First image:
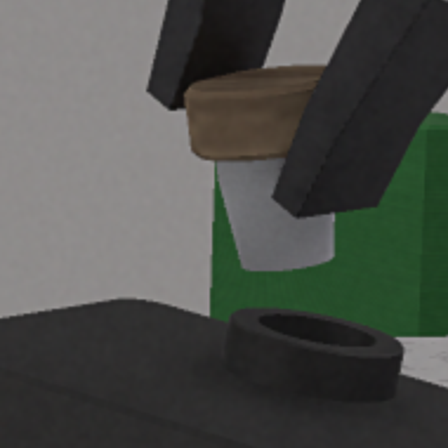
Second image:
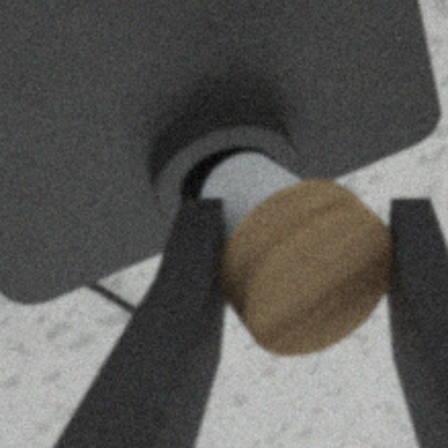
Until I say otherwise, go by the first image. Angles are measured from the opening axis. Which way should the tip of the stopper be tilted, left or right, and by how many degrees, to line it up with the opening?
Left, 17 degrees
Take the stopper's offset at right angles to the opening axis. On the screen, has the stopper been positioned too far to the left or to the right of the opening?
It has been positioned too far to the left.
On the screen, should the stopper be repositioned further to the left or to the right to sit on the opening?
It should be repositioned further to the right.
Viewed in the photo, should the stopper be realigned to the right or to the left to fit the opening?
Right
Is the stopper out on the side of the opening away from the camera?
No
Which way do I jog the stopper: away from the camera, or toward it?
away
